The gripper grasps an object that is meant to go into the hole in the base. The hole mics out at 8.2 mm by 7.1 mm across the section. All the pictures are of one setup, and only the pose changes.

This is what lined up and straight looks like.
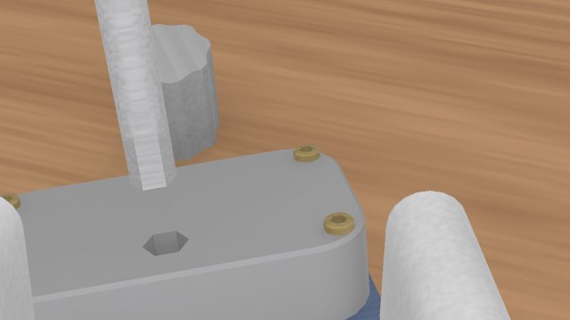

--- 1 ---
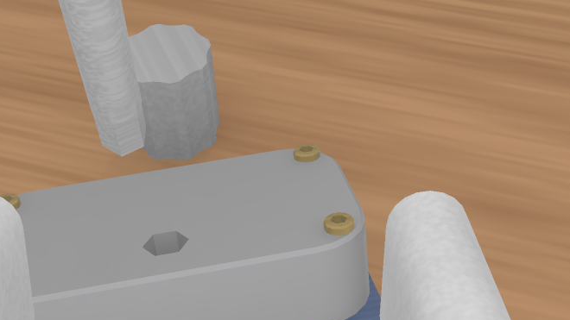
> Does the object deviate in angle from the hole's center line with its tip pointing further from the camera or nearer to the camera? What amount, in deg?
34° further

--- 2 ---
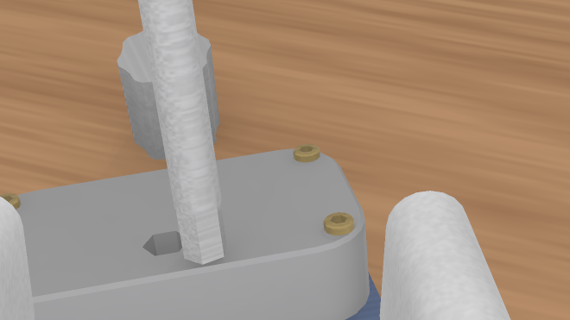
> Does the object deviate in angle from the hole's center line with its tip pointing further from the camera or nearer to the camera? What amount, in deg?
1° further
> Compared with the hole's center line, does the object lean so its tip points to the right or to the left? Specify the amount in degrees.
0°
